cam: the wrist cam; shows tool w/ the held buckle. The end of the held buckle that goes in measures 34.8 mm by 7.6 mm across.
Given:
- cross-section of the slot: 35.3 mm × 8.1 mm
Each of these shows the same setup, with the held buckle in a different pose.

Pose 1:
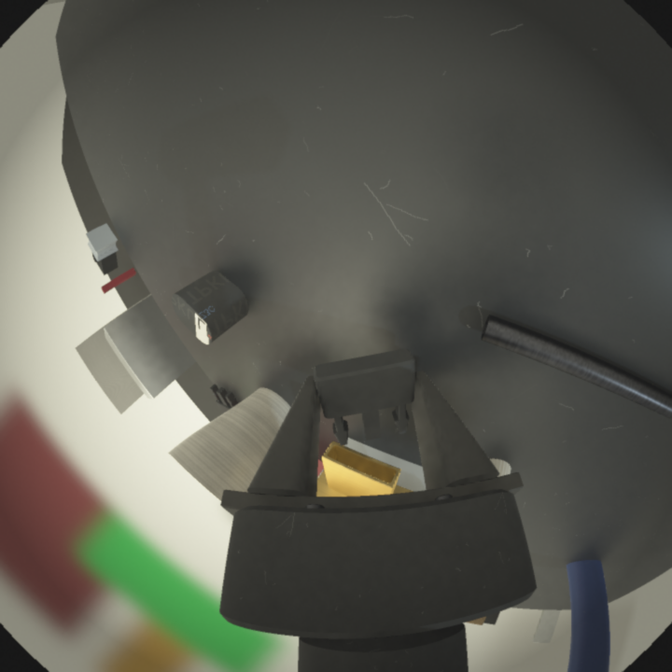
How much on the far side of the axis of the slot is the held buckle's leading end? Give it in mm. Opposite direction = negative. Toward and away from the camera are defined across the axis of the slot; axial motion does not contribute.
9.7
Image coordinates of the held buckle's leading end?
(372, 433)
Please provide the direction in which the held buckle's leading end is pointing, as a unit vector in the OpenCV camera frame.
[0.16, 0.86, 0.48]
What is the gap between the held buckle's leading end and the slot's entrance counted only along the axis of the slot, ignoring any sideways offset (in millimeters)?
13.7

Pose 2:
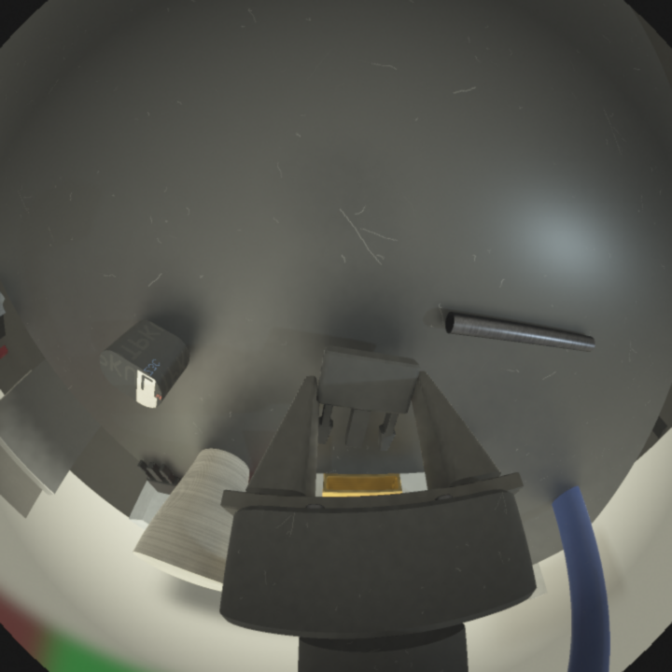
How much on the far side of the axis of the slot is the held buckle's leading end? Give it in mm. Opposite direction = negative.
6.7
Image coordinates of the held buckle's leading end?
(352, 442)
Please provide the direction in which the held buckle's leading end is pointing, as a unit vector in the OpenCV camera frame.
[-0.17, 0.96, 0.22]
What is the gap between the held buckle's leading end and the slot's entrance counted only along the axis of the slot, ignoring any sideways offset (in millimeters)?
22.8

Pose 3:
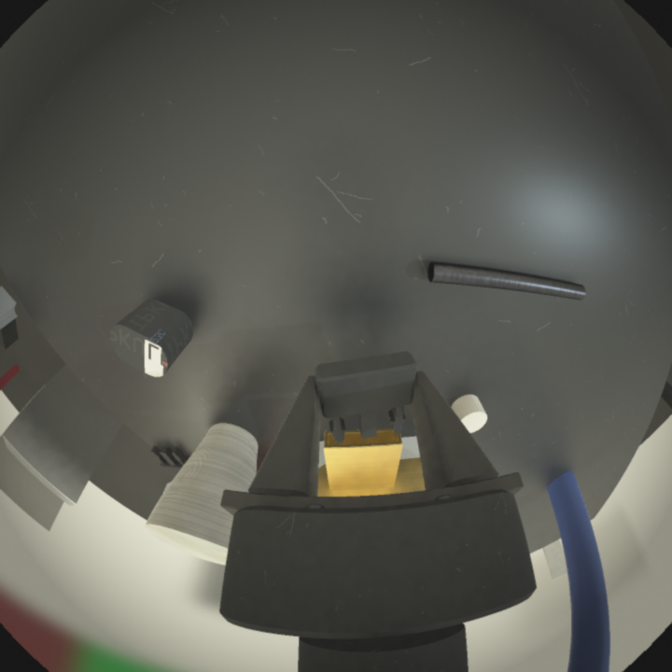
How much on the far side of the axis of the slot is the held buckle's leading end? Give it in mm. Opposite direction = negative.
-1.3
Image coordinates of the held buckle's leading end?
(367, 432)
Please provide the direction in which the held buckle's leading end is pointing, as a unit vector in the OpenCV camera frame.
[0.09, 0.84, 0.53]
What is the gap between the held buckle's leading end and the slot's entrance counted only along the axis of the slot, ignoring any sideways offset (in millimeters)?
6.2

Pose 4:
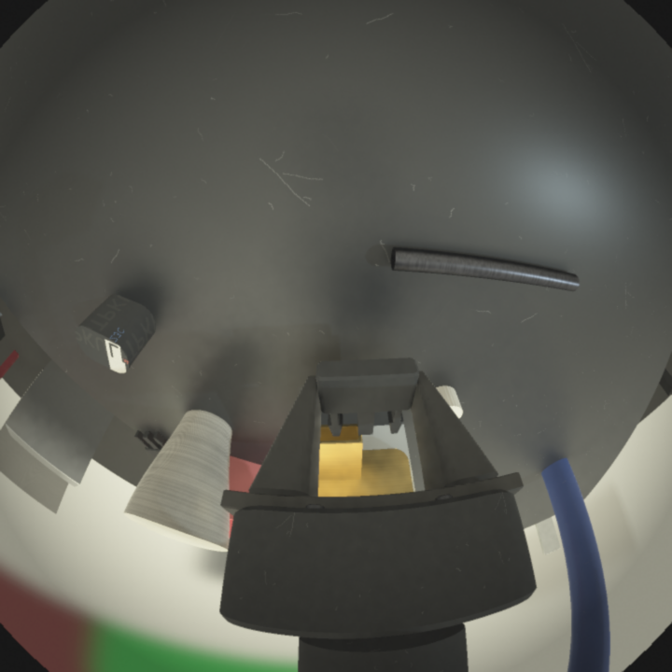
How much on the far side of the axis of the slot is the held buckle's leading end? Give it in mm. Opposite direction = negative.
1.2
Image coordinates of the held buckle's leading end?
(365, 428)
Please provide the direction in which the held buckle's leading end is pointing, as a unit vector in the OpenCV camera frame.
[0.05, 0.79, 0.61]
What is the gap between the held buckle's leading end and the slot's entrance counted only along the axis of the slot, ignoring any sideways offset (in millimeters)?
0.2

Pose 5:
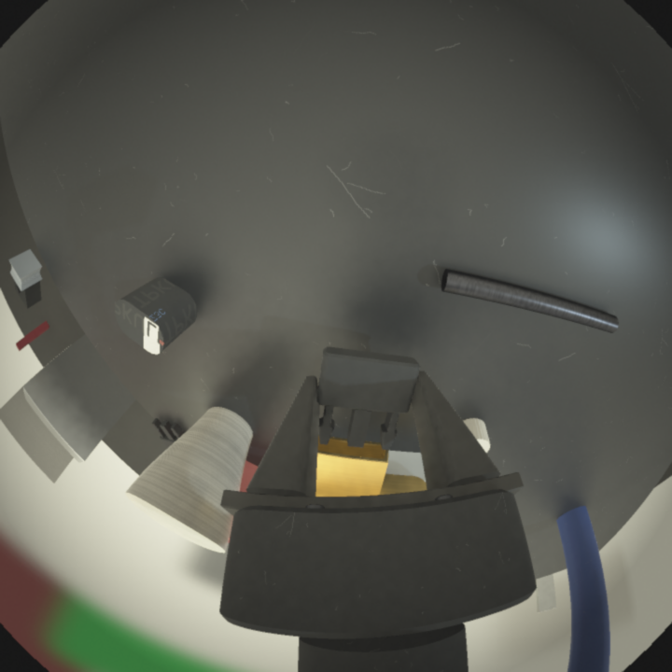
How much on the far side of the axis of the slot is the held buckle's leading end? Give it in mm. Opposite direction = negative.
-1.1
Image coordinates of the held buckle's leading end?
(354, 442)
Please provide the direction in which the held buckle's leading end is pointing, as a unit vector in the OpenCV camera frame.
[-0.14, 0.96, 0.24]
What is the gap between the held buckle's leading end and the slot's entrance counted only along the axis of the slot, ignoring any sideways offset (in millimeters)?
6.1

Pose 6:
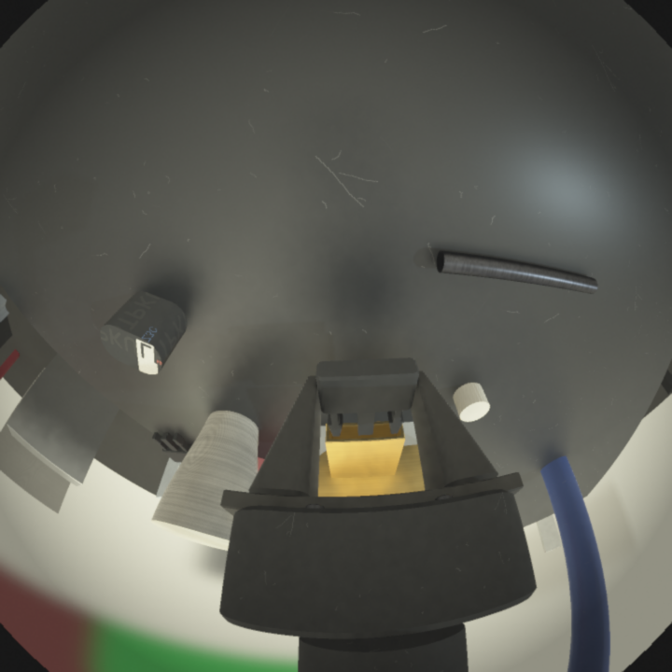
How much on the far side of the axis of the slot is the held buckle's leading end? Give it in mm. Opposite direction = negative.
0.0
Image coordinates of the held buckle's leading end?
(365, 428)
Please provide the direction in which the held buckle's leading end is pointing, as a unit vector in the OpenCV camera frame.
[0.05, 0.79, 0.61]
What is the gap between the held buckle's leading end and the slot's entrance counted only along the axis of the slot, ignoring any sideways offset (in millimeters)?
2.1

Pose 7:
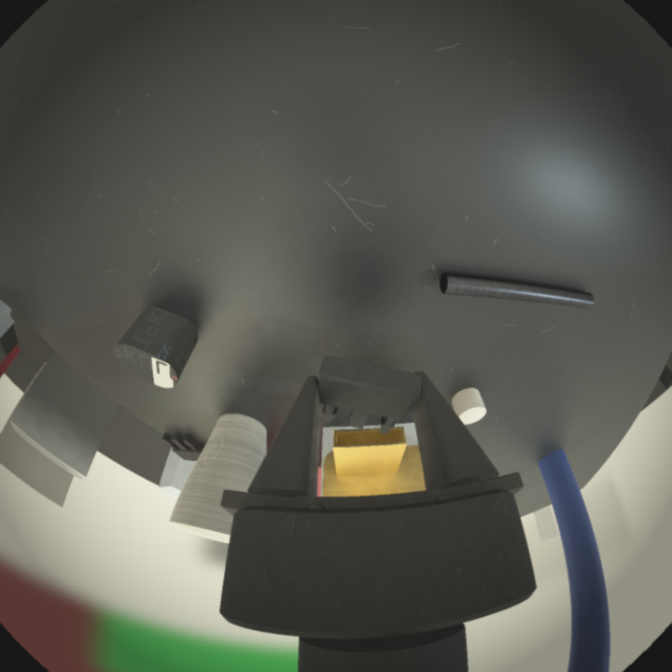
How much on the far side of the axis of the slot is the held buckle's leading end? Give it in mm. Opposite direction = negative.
1.4
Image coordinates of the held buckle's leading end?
(356, 421)
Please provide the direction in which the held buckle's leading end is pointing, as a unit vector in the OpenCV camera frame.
[-0.07, 0.67, 0.74]
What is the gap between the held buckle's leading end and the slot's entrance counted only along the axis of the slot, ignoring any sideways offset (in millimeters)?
13.5

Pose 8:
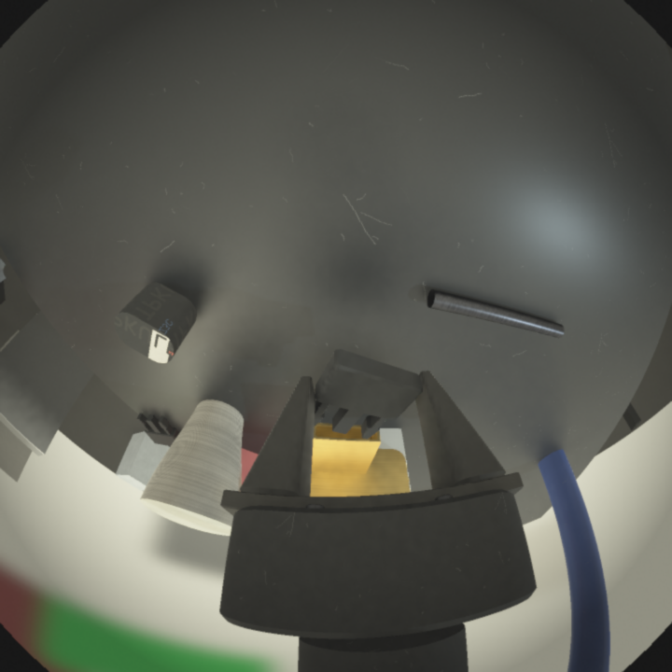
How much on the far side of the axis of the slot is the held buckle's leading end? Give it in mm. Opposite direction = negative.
-12.4
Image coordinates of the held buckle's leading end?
(338, 426)
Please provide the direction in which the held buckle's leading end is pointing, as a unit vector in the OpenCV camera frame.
[-0.39, 0.73, 0.57]
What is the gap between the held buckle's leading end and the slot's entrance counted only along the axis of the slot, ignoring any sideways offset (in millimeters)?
22.4
